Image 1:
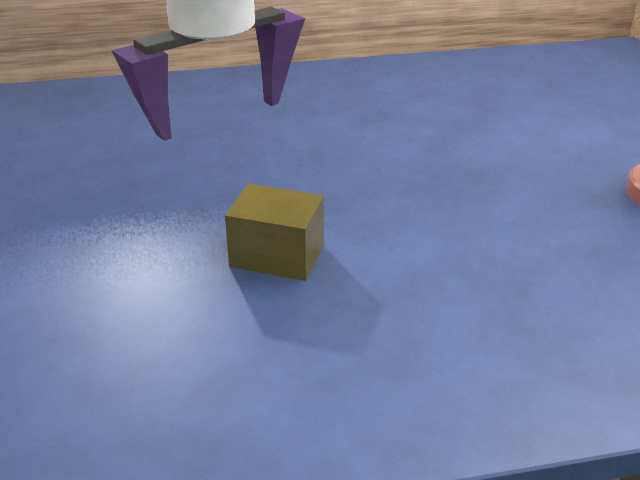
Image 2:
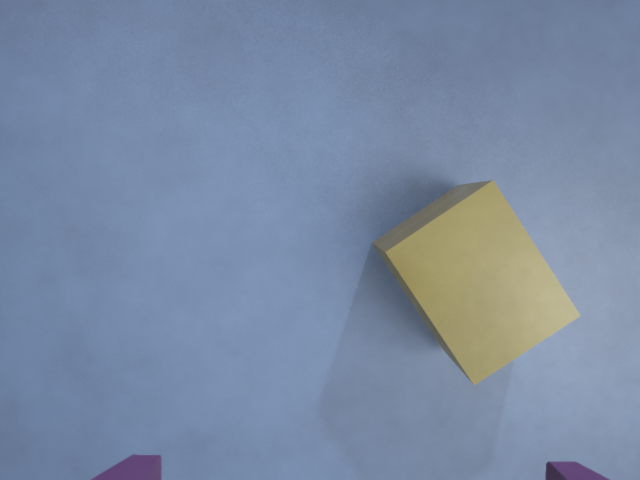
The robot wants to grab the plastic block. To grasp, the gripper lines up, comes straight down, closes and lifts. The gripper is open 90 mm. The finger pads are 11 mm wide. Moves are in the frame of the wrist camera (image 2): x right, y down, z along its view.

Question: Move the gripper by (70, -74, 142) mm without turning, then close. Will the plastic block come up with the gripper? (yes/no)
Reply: no
